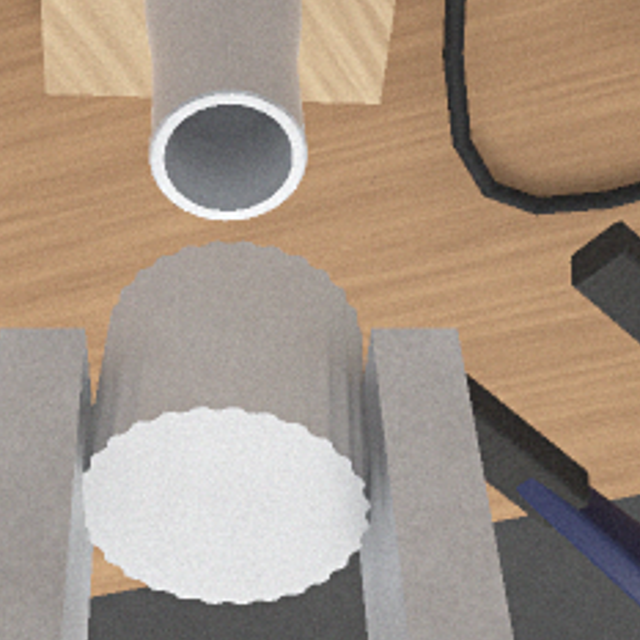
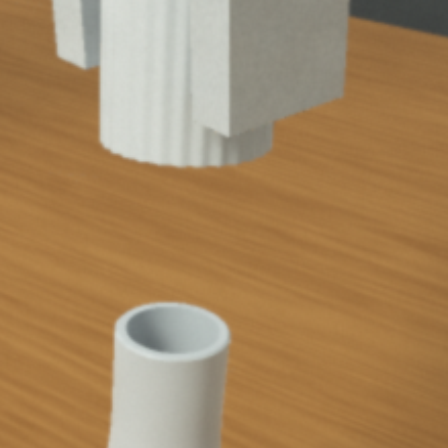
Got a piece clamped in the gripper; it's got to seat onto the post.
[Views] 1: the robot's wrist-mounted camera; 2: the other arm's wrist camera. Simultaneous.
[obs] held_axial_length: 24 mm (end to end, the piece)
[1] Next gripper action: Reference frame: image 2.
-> Swing the piece's rear end 4° toward the camera, pivoting on its leading end. Then guide it straight on.

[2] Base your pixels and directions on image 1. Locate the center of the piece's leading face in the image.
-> (234, 342)

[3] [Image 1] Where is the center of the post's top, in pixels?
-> (228, 159)

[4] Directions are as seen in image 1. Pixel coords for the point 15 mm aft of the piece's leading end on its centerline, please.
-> (227, 443)

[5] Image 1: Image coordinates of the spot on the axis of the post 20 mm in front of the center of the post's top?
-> (231, 259)

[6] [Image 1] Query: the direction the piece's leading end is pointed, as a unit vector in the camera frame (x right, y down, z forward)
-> [0.07, -0.63, 0.77]

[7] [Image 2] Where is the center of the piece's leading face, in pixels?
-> (185, 140)

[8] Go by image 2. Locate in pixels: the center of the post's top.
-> (172, 329)

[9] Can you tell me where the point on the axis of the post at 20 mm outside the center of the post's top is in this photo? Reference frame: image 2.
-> (180, 223)

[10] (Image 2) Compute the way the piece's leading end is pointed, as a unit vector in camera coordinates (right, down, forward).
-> [-0.04, 0.89, 0.45]

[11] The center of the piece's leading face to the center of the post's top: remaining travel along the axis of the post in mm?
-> 34 mm

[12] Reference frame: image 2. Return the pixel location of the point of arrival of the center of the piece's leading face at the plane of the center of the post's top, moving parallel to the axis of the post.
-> (172, 329)

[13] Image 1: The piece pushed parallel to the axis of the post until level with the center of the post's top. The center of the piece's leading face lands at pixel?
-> (228, 159)
